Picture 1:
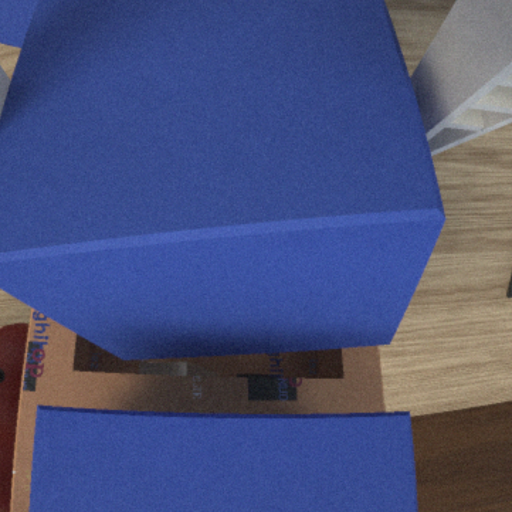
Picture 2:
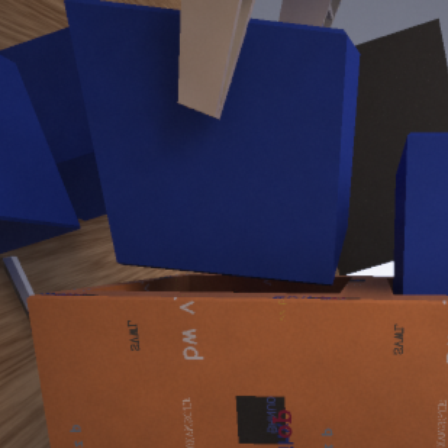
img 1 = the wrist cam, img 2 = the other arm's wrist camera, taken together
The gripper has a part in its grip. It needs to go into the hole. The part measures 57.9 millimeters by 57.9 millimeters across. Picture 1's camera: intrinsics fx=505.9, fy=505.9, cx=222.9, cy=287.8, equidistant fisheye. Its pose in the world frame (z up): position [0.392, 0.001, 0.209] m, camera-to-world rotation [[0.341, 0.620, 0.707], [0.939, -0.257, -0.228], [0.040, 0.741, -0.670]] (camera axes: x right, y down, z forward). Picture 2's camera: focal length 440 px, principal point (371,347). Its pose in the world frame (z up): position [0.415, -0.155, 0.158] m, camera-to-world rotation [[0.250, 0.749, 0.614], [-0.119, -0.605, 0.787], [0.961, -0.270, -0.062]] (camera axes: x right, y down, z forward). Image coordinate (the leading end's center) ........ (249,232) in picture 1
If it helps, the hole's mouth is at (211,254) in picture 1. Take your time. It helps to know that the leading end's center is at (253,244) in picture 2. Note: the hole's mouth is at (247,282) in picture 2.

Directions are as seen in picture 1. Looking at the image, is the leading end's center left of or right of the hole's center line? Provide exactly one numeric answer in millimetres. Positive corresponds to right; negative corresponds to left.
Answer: 7.6

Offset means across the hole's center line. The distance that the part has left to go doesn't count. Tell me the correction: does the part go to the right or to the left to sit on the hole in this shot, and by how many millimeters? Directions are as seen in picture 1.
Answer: To the left, 7.6 millimeters

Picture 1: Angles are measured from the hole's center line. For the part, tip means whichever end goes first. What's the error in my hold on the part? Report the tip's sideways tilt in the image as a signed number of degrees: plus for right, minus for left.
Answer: 16°

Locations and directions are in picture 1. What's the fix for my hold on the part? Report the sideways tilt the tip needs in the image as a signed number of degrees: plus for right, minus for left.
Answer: -16°

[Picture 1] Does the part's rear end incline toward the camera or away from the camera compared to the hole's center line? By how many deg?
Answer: 9 deg toward

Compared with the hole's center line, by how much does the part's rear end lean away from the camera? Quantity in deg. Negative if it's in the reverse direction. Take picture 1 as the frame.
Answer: -9

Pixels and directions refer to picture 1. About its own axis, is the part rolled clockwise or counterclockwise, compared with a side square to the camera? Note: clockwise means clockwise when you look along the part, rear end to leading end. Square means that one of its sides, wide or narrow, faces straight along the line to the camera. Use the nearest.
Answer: Clockwise
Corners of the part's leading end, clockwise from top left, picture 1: (142,149), (354,124), (385,341), (128,357)
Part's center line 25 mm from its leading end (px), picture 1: (228,174)
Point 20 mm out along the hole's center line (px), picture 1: (219,209)
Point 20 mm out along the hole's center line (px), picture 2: (244,216)
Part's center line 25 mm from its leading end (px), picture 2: (249,162)
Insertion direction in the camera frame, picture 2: [-0.01, 0.97, 0.22]
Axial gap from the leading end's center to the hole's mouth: 11.8 mm
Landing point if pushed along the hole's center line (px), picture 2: (254,280)
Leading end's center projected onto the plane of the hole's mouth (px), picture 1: (242,256)

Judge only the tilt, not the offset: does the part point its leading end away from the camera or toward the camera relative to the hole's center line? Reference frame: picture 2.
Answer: Away

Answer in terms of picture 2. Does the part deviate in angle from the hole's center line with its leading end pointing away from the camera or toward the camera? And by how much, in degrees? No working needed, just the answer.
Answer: 18 deg away
